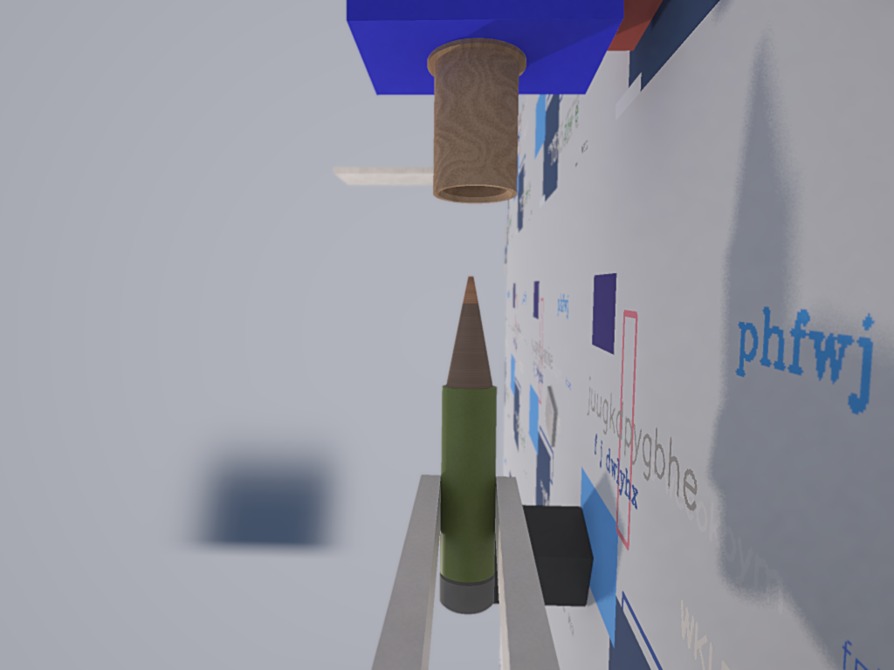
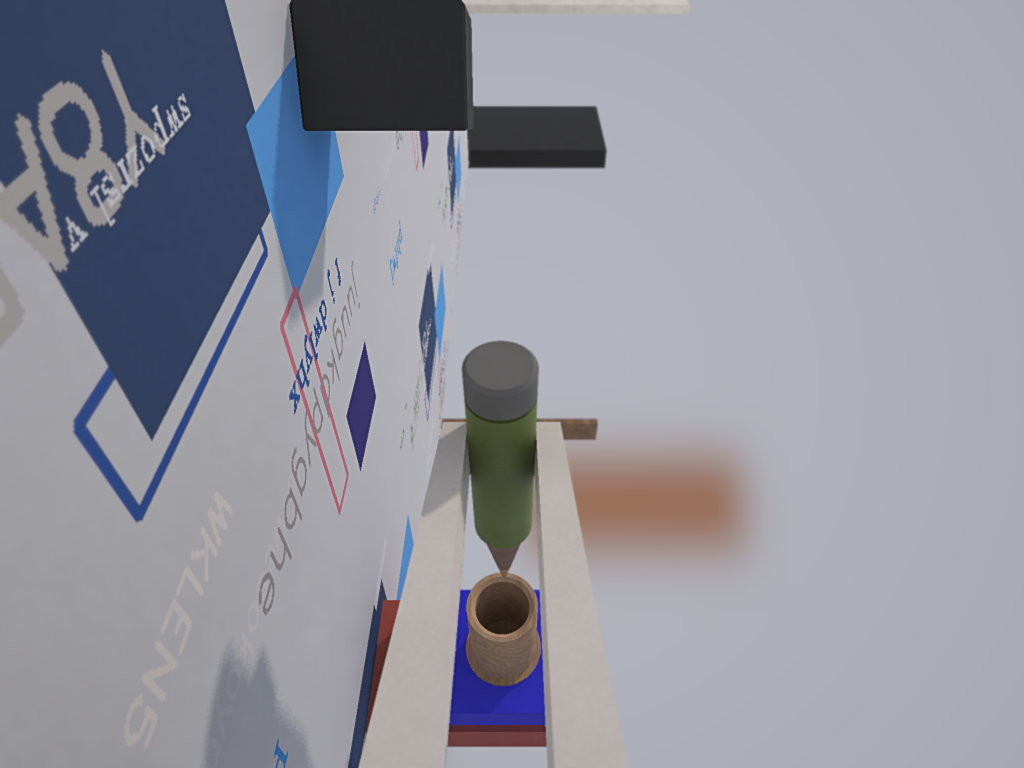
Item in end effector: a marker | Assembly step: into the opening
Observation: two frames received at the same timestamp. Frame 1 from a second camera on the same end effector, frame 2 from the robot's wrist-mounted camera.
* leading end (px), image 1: (470,276)
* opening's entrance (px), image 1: (475,194)
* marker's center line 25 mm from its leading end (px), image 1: (469,365)
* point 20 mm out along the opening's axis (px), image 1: (474,266)
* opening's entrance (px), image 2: (502,605)
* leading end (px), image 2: (504,574)
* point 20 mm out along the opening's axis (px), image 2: (501,578)
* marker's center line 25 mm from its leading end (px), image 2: (503,533)
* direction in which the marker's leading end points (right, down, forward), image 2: [0.00, 0.67, 0.74]
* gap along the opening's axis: 23 mm
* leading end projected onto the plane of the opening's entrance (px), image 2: (504,606)
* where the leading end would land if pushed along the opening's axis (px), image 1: (471,194)
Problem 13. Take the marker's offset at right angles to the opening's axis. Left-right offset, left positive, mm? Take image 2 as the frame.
-1 mm
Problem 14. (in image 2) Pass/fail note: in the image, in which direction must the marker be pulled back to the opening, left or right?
Left
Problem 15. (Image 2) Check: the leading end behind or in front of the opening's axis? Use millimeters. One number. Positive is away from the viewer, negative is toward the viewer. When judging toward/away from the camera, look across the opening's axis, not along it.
0
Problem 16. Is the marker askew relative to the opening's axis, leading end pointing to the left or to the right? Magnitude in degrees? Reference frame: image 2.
0°
